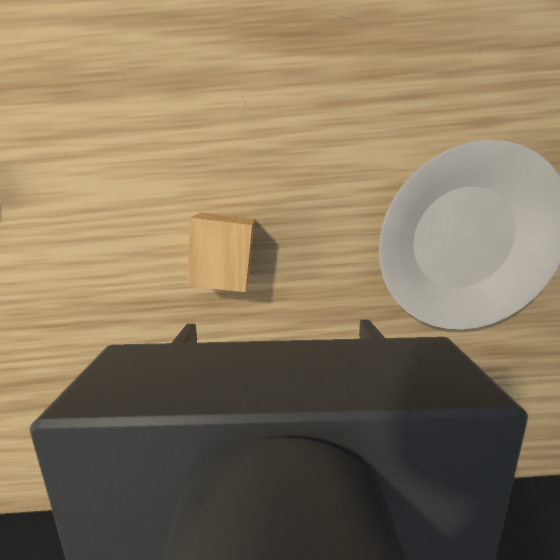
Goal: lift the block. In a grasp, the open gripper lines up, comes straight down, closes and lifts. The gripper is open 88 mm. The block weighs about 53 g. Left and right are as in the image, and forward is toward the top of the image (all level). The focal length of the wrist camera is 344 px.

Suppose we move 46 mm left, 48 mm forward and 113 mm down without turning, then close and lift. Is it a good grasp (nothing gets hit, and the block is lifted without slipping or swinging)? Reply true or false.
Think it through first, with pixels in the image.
Open fingertips: [166, 216] and [274, 214]
Their height above the table: 9 mm
Way in: clear.
The fingers overlap it by 28 mm from their tips.
Width at the pads: 45 mm
Once gripped, the pads press on it head-on.
Weight: about 53 g
Center of mass: [222, 250], 26 mm horizontally from the middle of where it's gripped
The pads can hold that.
Answer: true

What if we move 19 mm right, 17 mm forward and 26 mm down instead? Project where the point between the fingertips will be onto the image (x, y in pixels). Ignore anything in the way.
[308, 284]

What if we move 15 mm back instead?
[278, 354]
